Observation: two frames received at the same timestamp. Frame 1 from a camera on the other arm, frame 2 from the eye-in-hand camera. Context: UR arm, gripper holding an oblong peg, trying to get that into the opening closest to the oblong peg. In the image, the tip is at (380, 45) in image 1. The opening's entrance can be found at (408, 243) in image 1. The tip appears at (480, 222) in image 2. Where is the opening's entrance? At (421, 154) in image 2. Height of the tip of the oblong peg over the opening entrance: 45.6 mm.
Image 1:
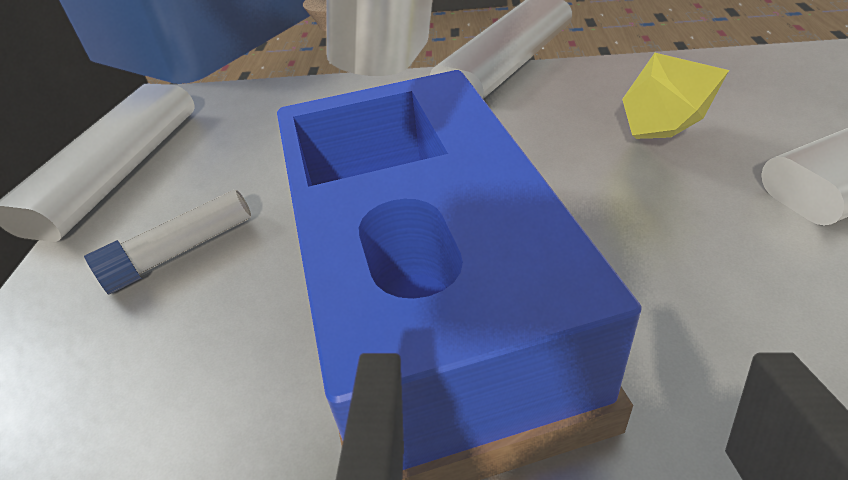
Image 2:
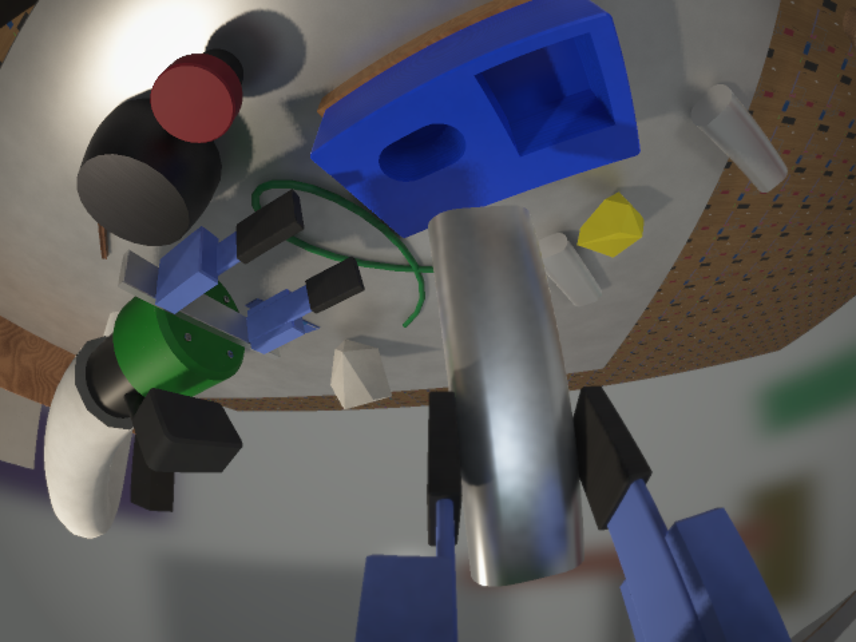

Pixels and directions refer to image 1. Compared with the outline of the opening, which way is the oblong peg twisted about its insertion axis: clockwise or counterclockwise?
It's twisted clockwise.
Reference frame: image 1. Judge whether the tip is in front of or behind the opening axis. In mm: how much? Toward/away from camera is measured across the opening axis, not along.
20 mm behind
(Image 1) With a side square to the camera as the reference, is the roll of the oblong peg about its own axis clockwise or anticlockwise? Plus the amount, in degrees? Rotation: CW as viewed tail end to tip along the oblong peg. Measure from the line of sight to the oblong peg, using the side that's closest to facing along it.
17.0 deg clockwise
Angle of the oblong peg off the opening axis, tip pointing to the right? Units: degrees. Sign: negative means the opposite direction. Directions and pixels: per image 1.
-11.3
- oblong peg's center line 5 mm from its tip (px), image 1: (381, 24)
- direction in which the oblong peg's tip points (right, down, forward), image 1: [-0.11, 0.76, 0.64]
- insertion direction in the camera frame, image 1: [0.09, 0.73, 0.68]
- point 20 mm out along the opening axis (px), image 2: (422, 185)
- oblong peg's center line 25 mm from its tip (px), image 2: (494, 294)
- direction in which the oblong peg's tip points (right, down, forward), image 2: [-0.12, -0.96, 0.25]
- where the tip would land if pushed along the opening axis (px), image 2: (467, 140)
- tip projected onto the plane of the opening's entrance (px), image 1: (402, 197)
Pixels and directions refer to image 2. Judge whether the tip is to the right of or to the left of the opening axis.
right
